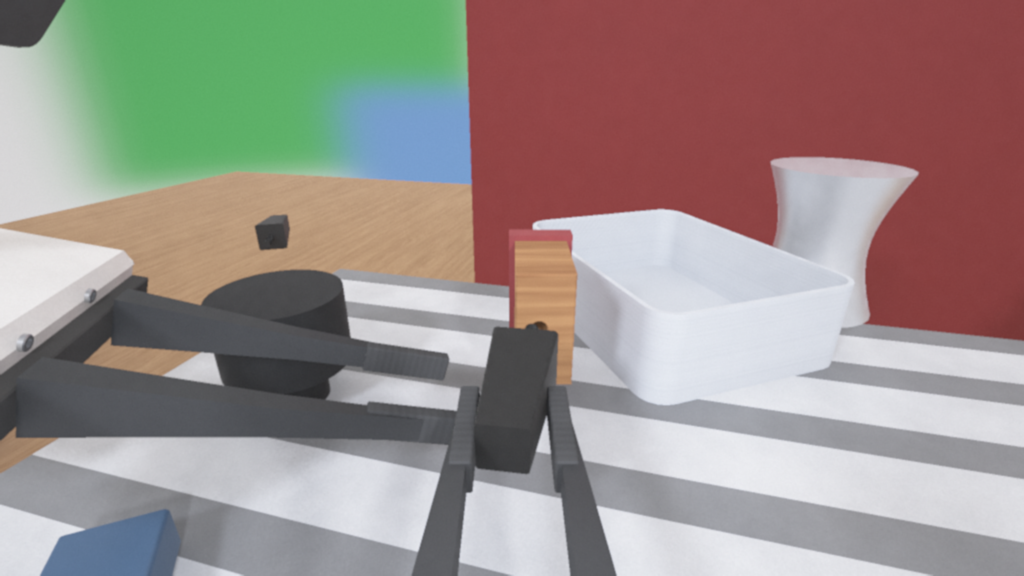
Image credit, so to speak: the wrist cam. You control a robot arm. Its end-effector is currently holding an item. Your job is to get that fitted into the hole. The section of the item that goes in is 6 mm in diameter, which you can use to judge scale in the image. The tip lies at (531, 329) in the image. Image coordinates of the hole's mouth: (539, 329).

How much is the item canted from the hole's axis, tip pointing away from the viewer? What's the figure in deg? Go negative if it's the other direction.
1
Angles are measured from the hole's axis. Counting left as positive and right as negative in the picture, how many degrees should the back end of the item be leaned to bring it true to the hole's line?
-9°
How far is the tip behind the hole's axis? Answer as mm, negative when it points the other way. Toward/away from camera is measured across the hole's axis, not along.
-0.4
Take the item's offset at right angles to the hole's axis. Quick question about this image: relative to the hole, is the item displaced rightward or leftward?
It's displaced leftward.
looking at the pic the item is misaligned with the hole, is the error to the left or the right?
to the left
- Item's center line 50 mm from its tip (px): (514, 402)
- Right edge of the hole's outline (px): (547, 328)
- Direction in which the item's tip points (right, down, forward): [0.15, -0.38, 0.91]
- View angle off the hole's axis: 28 degrees
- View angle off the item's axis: 28 degrees
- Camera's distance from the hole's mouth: 20.3 cm
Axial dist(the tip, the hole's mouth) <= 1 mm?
Yes
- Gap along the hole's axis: 0.6 mm
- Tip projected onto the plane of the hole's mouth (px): (531, 328)
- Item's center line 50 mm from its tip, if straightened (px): (537, 404)
